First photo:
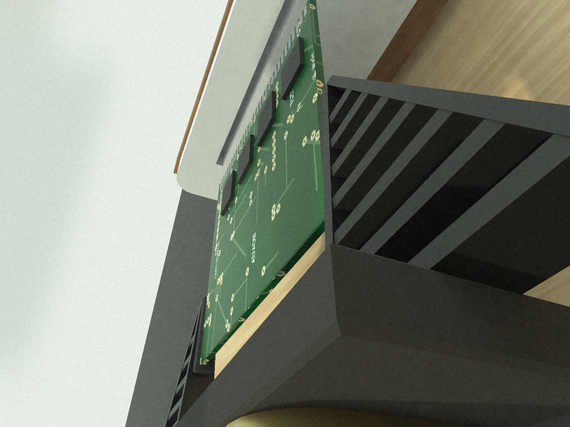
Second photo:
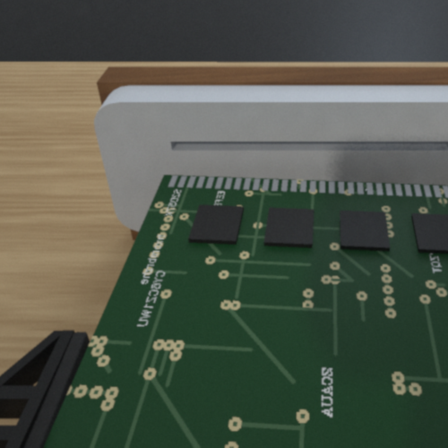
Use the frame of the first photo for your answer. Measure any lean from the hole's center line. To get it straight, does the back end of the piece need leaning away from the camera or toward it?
Toward the camera

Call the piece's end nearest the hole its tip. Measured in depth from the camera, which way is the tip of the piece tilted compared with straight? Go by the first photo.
Toward the camera

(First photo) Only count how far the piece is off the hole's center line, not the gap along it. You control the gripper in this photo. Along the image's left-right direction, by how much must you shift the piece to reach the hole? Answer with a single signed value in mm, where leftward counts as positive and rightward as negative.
+2 mm

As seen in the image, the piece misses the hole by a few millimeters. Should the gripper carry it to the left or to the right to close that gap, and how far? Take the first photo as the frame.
To the left, 2 mm

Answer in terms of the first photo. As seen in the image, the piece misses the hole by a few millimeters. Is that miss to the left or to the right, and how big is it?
To the right, 2 mm
